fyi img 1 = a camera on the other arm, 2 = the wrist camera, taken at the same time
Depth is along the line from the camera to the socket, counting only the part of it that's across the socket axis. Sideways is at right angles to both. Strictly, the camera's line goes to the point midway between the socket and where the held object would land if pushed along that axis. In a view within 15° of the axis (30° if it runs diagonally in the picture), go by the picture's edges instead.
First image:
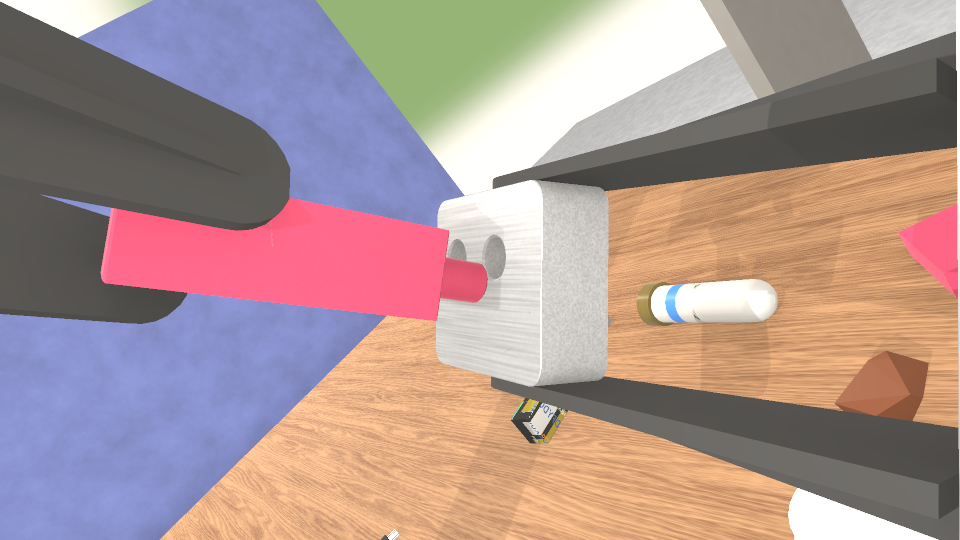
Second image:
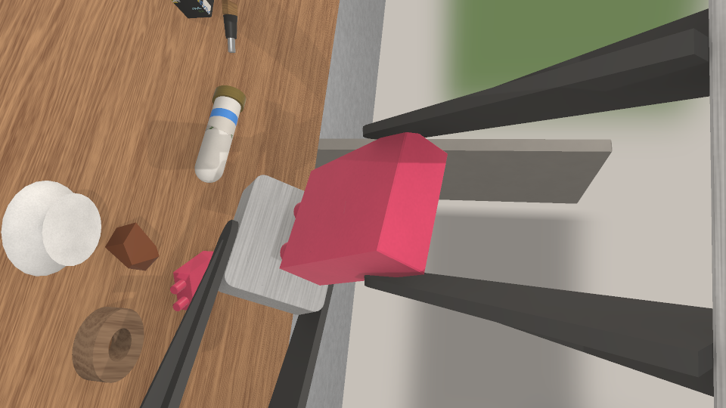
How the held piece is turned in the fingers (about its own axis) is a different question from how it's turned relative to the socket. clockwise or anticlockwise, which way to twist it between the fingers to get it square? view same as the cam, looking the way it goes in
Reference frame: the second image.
anticlockwise
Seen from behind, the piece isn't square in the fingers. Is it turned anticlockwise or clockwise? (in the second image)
clockwise
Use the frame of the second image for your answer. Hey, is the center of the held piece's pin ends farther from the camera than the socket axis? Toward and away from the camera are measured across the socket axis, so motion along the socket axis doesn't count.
no
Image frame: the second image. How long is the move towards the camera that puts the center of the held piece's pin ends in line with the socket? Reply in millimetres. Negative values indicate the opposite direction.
-4
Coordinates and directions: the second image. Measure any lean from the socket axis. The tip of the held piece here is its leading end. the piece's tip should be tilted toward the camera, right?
no
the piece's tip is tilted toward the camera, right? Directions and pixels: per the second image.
yes
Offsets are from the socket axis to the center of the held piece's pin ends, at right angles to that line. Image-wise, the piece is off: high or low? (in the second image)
High
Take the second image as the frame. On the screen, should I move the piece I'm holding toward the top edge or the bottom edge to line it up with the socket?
bottom
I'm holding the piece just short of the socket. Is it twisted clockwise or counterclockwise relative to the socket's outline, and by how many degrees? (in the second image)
Clockwise, 2 degrees.
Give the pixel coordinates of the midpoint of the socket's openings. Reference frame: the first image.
[474, 259]
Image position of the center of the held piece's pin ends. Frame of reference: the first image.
[458, 281]
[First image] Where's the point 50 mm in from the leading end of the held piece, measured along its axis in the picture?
[211, 243]
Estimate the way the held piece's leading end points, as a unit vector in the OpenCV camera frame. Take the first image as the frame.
[0.84, 0.14, 0.52]
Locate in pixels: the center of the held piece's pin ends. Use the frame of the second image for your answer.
[295, 232]
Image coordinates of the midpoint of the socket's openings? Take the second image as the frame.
[303, 238]
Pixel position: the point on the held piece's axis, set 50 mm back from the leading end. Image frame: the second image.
[380, 208]
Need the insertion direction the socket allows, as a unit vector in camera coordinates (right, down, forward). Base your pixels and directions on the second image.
[-0.51, 0.27, 0.82]
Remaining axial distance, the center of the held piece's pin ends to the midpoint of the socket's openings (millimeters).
4 mm
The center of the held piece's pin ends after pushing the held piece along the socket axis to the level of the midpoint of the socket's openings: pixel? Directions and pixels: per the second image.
[291, 235]
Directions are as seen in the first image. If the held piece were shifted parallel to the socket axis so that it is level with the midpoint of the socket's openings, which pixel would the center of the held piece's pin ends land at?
[474, 281]
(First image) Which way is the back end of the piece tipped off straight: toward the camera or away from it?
The back end is tipped toward the camera.
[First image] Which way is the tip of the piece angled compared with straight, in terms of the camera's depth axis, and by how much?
Away from the camera, 2°
